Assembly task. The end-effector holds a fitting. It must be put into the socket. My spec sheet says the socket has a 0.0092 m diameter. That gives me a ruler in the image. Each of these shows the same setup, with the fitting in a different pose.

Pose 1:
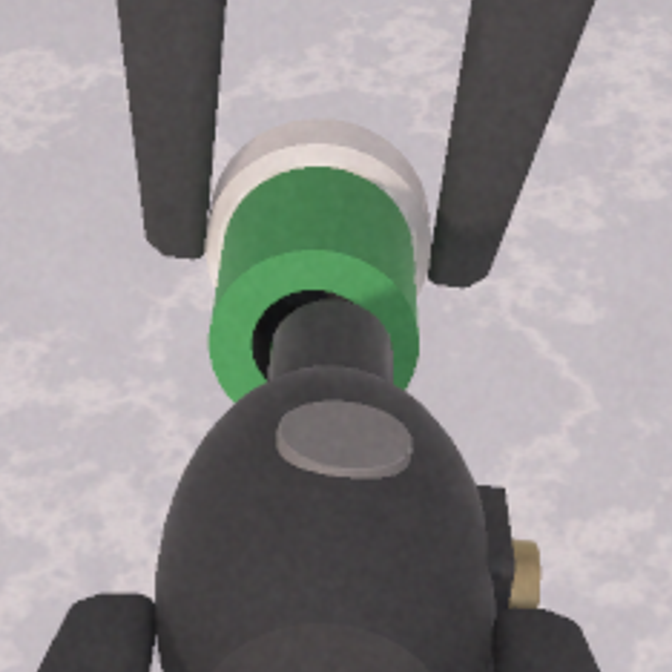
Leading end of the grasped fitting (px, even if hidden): [331, 351]

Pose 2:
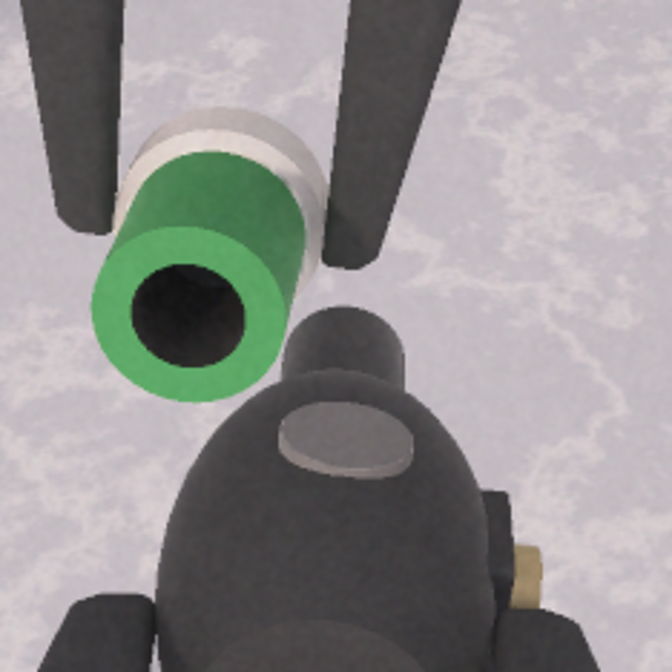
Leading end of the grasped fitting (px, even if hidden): [344, 358]

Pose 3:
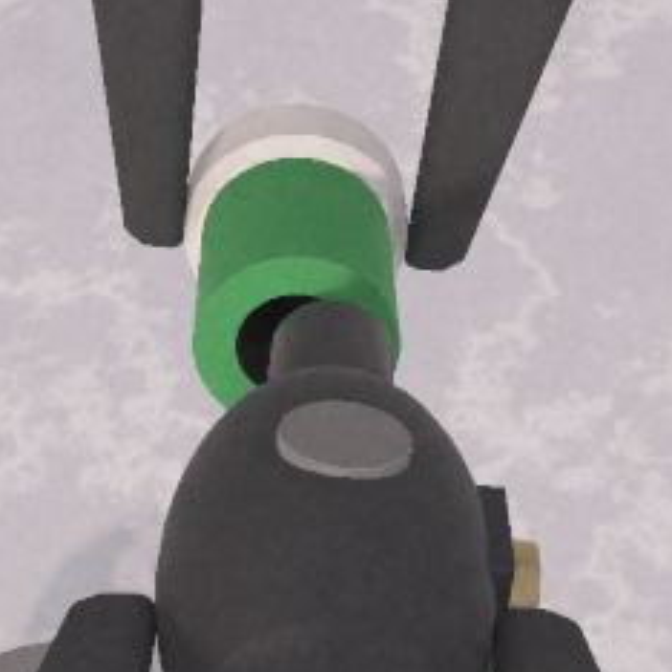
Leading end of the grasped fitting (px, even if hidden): [331, 351]

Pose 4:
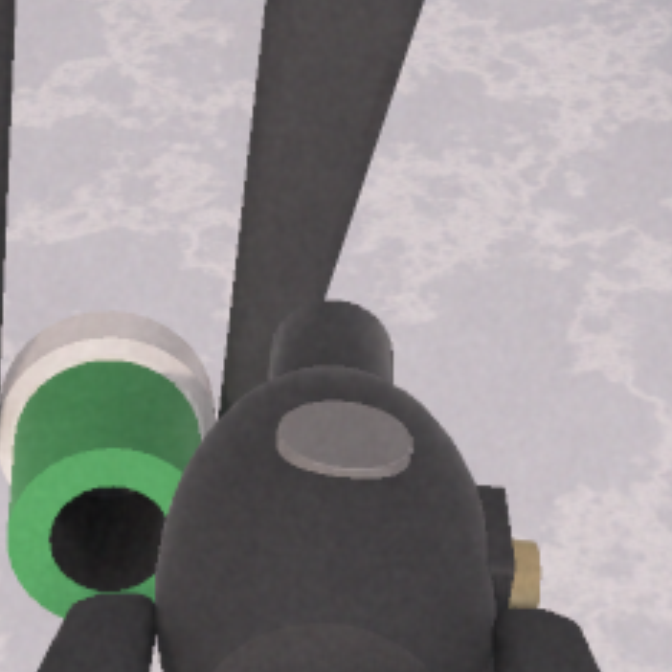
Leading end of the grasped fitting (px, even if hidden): [331, 351]

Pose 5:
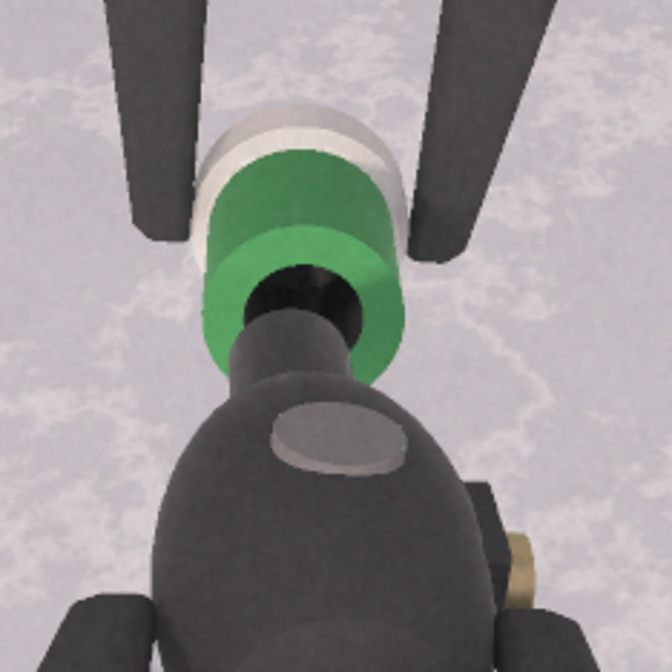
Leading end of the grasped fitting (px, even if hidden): [288, 361]

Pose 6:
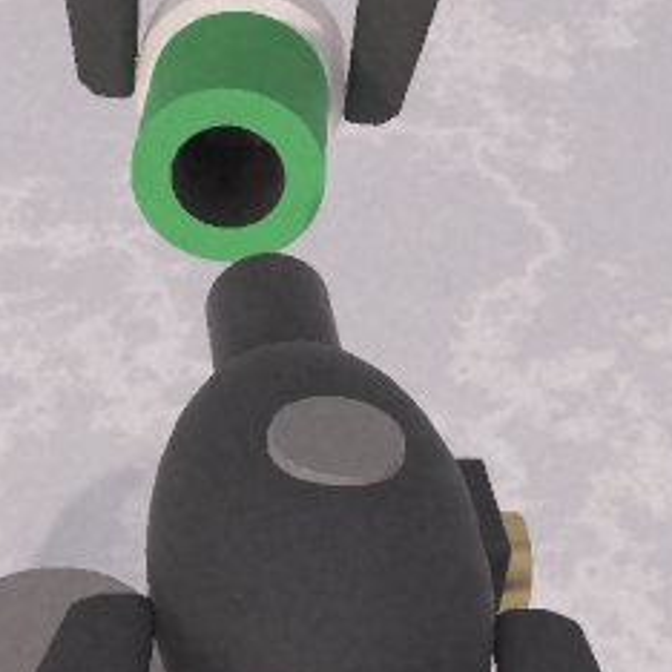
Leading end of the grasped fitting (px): [266, 302]

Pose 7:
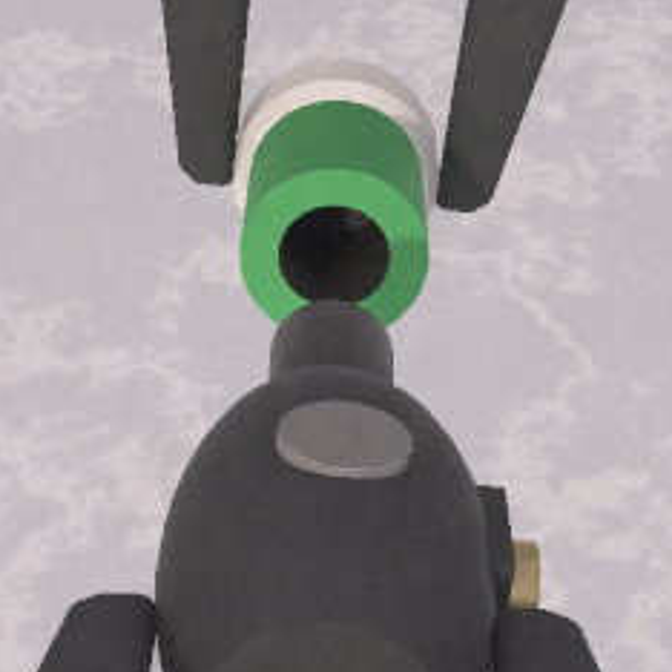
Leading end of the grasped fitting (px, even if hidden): [331, 351]

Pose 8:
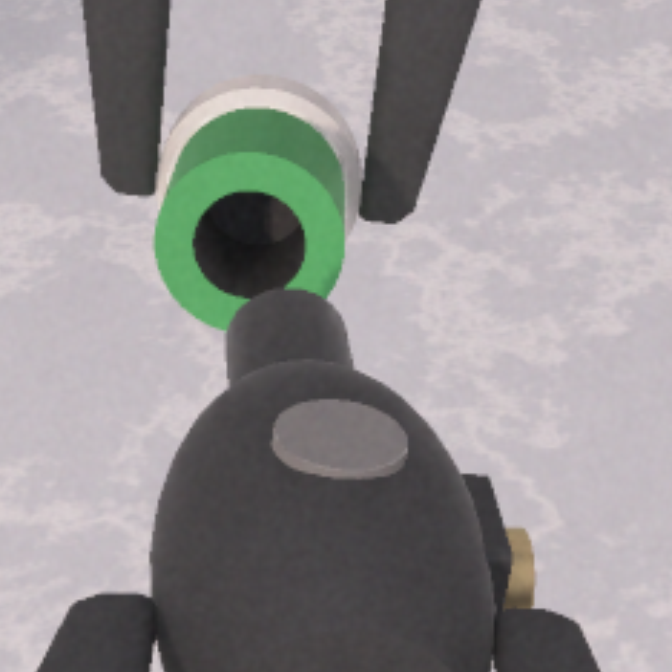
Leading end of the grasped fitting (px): [285, 339]
